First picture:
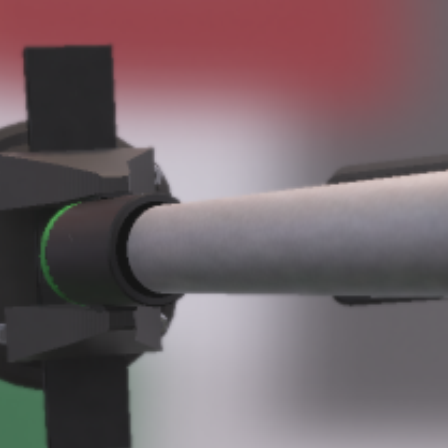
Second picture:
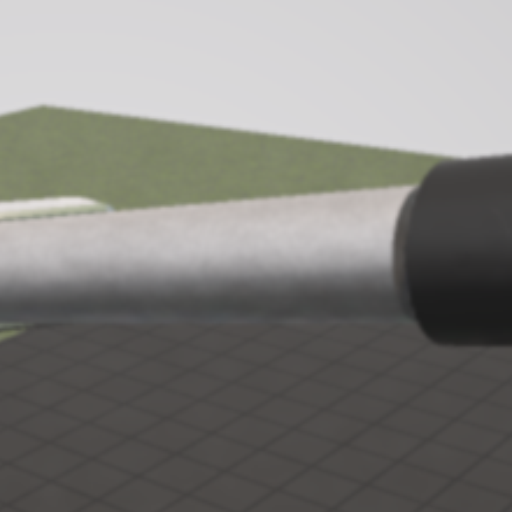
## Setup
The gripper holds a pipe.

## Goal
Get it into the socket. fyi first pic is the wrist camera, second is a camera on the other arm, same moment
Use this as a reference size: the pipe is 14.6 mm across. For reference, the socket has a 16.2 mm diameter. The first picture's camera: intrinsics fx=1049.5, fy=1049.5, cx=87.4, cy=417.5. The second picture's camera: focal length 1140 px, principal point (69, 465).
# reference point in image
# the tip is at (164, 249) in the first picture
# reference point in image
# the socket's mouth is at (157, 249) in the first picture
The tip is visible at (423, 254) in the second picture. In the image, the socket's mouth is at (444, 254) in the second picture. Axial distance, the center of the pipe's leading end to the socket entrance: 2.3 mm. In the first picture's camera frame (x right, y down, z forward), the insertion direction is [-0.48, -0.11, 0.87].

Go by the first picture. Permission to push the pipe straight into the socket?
Yes. It's lined up and straight, so slide it straight in.
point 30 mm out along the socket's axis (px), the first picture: (268, 243)
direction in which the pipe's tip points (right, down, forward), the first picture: [-0.48, -0.11, 0.87]
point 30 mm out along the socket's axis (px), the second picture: (210, 263)
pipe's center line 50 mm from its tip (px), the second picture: (74, 270)
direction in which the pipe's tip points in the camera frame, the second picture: [0.74, 0.08, -0.67]
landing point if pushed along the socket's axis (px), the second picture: (444, 254)
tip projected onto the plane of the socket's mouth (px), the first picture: (157, 249)
